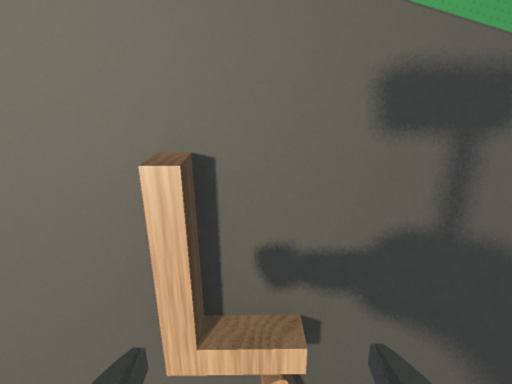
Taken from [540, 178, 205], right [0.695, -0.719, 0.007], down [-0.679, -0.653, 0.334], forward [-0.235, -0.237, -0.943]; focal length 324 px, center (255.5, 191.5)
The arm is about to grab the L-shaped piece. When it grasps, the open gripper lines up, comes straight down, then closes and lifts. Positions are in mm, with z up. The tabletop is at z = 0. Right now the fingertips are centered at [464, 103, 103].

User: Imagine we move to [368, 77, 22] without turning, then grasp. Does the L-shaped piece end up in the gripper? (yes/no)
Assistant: no

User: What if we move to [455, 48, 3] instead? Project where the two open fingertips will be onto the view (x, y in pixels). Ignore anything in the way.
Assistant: [240, 293] and [360, 291]
